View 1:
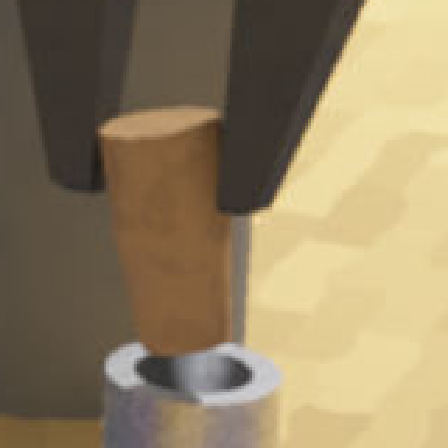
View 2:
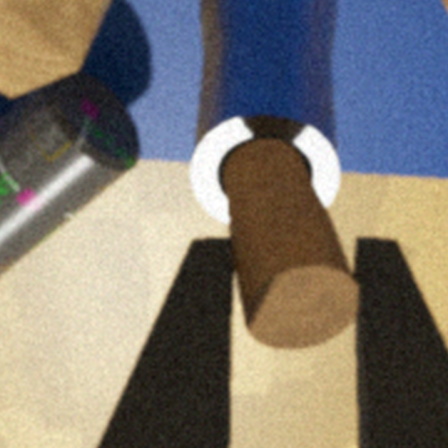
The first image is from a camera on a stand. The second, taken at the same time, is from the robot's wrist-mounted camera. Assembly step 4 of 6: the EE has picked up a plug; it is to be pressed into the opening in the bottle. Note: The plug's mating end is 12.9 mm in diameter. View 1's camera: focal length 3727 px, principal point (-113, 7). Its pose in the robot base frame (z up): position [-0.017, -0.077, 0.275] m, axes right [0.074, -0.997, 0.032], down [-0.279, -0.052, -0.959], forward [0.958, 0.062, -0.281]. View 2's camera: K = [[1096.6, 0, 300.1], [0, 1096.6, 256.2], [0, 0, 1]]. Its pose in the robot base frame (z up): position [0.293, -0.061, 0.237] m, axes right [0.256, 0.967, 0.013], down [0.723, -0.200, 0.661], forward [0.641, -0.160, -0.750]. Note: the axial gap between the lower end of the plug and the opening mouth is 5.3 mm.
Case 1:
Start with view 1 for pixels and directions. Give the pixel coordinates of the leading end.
(186, 342)
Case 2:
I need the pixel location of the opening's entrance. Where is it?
(193, 371)
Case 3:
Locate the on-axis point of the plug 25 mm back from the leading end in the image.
(159, 125)
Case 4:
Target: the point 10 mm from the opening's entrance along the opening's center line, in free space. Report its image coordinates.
(198, 288)
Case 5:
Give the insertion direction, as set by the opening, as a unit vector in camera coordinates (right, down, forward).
[-0.03, 0.96, 0.28]
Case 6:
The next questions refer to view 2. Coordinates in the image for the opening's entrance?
(265, 176)
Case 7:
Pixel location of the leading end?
(262, 170)
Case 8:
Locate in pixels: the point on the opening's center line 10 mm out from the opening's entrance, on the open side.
(264, 222)
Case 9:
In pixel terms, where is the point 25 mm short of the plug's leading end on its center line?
(302, 308)
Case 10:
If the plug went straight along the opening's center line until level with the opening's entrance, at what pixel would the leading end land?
(263, 146)
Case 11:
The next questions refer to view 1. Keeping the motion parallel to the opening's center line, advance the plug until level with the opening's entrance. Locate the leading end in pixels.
(184, 386)
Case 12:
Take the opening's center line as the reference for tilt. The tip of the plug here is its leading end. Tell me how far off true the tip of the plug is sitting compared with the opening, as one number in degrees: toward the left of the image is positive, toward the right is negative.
-10°
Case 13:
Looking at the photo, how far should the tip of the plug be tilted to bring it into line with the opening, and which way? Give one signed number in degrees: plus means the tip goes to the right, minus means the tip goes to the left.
-10°
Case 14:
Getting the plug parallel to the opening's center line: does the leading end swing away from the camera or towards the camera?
Away
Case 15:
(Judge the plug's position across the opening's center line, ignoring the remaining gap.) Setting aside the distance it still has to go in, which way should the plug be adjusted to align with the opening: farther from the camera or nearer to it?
Farther
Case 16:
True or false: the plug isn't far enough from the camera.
True
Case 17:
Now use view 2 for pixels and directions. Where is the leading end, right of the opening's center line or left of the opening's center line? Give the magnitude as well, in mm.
Left, 0.4 mm
